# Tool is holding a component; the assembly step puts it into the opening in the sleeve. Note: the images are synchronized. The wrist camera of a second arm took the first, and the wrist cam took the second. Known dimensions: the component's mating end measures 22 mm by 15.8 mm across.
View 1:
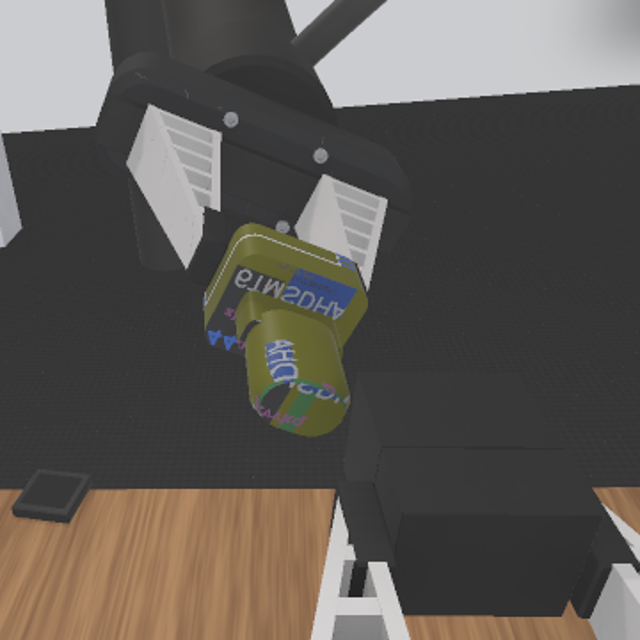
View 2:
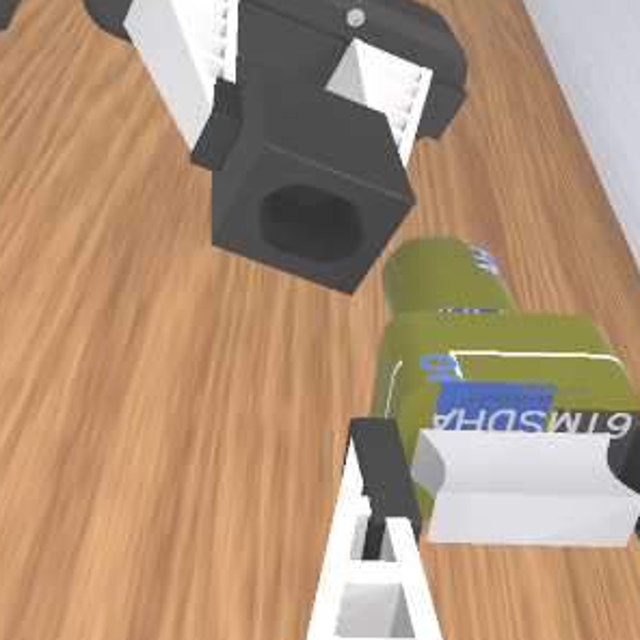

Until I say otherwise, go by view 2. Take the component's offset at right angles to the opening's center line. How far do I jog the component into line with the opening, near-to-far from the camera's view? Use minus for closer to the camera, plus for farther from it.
-15.3 mm

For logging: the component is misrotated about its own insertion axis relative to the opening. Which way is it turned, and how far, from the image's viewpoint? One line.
counterclockwise 22 degrees

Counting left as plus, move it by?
20.9 mm

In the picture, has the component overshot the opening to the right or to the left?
It has overshot to the right.

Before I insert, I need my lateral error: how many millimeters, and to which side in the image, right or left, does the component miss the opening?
20.9 mm, right
